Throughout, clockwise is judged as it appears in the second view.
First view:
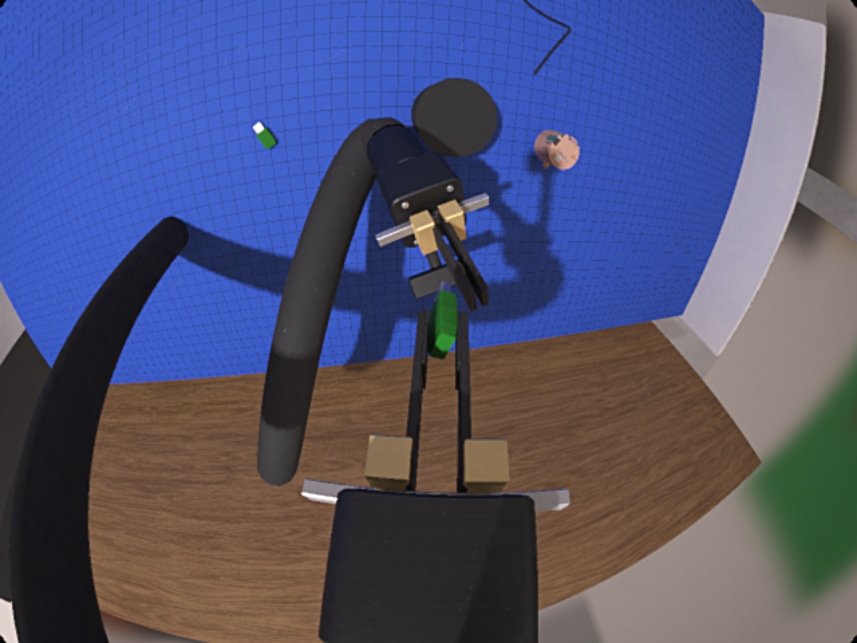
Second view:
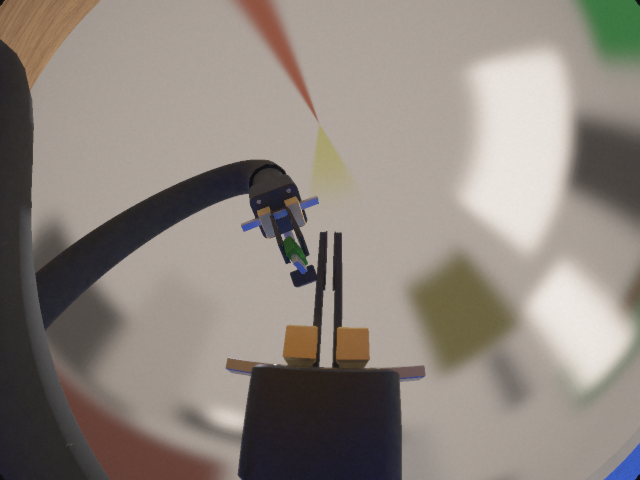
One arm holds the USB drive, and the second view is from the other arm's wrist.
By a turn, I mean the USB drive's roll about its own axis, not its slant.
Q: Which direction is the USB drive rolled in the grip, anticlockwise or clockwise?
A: Anticlockwise
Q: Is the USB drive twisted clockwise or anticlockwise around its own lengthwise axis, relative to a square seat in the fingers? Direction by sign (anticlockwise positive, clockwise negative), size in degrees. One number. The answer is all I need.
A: 19
